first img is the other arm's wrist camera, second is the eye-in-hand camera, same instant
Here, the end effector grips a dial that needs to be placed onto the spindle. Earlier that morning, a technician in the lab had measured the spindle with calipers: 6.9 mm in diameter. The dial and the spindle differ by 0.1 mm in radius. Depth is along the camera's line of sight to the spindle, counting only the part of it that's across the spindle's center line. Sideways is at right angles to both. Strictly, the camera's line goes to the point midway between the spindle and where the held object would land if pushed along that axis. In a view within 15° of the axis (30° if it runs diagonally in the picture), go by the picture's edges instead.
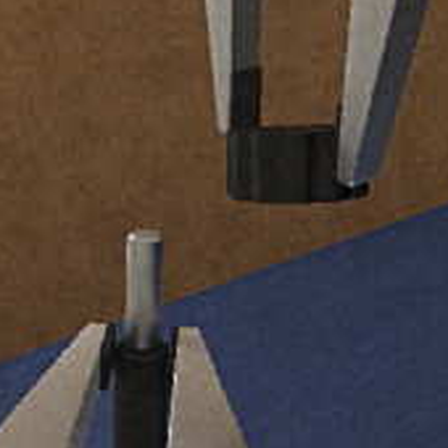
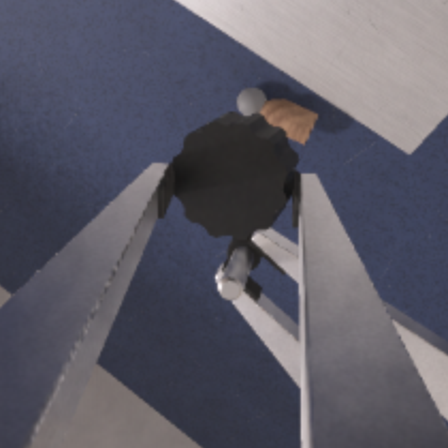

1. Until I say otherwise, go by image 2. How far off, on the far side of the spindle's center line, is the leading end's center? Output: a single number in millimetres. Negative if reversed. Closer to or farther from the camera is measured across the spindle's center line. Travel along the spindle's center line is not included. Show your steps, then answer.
Image 2: leading end at [244, 166], spindle at [230, 290]
Image 1: leading end at [297, 194], spindle at [145, 233]
Let g be the gap along the axis, d the offset away from image 2's camera, and s the offset to the right in image 2
s ≈ -10.5 mm
In image 2 it looks -29.7 mm out along the axis: 0.48 g + 0.88 d + 0.05 s = -29.7
In image 1 it looks 9.2 mm out along the axis: 0.96 g - 0.07 d - 0.28 s = 9.2
Solving: g = 3.9 mm, d = -35.3 mm
=> -35.3
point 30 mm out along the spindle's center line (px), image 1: [150, 70]
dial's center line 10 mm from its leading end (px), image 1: [297, 146]
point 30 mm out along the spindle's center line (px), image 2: [206, 349]
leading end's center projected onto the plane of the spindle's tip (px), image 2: [247, 162]
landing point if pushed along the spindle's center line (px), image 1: [295, 212]

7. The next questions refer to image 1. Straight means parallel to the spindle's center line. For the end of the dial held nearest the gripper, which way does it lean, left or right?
left
